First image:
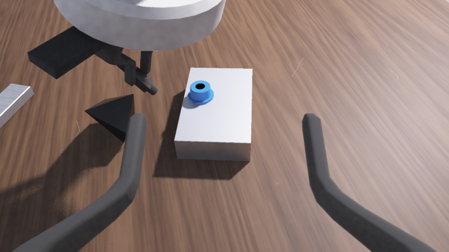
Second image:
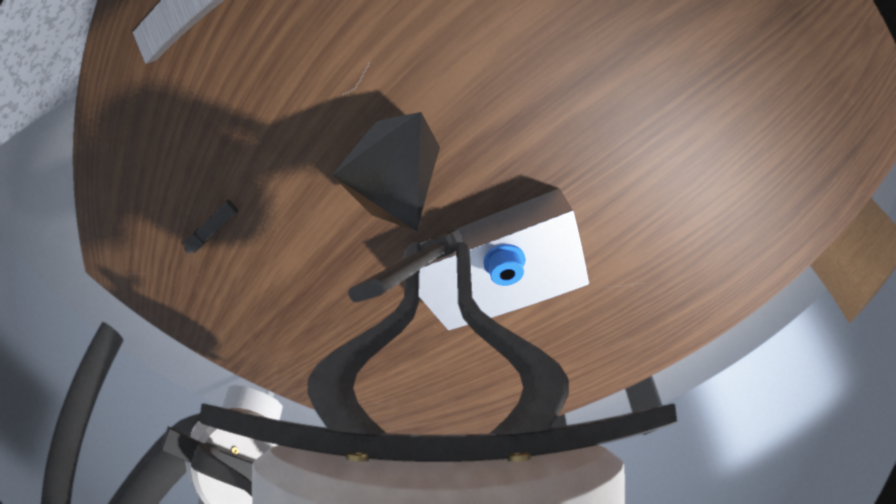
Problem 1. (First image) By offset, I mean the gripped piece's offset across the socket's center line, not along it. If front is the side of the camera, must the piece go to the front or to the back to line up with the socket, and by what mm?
To the back, 3.0 mm.
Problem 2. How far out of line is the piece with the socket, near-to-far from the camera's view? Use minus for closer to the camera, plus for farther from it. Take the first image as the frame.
-3.0 mm
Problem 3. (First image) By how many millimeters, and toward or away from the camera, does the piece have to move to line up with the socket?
3.0 mm away from the camera.
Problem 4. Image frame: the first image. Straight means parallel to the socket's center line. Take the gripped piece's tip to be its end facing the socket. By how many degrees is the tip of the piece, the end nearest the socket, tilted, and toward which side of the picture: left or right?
34° to the right
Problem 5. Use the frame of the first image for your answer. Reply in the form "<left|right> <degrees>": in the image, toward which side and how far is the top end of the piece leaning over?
left 34
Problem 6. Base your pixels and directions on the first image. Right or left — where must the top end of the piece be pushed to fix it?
It must be pushed to the right.
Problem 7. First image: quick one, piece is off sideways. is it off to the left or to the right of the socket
to the left
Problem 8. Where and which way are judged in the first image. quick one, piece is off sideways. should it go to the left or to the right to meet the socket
to the right
